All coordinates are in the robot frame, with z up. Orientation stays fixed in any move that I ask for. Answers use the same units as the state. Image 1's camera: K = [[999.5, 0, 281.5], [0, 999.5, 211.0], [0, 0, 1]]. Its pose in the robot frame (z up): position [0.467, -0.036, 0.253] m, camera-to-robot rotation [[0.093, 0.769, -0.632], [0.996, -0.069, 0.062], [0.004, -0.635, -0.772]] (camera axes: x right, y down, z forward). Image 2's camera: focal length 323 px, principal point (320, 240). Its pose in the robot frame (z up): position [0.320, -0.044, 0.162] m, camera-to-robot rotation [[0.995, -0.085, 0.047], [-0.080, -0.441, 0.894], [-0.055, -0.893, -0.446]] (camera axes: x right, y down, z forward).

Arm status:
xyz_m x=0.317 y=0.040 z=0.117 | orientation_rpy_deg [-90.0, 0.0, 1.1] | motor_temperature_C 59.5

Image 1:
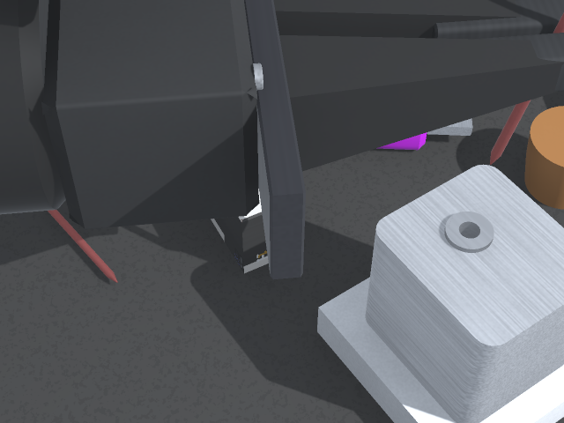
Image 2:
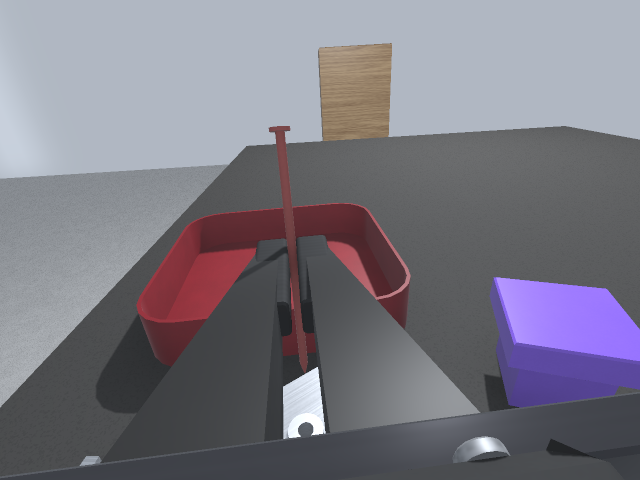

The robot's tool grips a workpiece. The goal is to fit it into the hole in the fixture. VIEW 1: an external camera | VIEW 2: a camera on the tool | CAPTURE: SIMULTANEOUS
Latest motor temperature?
59.5 C
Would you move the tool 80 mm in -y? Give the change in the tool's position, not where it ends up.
x=0.000 y=-0.080 z=0.000
